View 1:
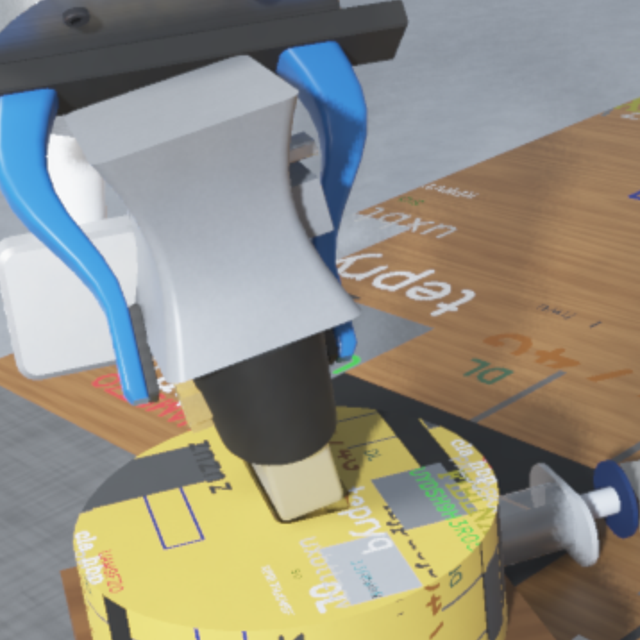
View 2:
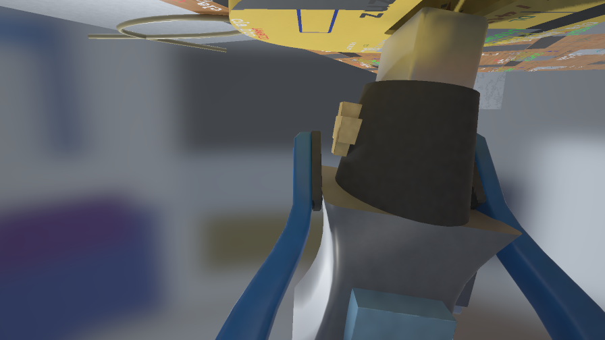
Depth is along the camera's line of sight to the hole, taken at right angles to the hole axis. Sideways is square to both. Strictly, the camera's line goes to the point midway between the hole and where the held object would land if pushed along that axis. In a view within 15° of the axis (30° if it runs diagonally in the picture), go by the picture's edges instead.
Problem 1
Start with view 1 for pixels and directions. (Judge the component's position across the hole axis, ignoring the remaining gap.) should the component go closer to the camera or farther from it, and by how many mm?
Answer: farther from the camera, 3.7 mm
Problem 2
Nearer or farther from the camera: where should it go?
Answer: farther
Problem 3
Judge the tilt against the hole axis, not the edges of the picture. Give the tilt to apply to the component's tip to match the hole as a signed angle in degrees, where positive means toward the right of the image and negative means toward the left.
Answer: -9.0°
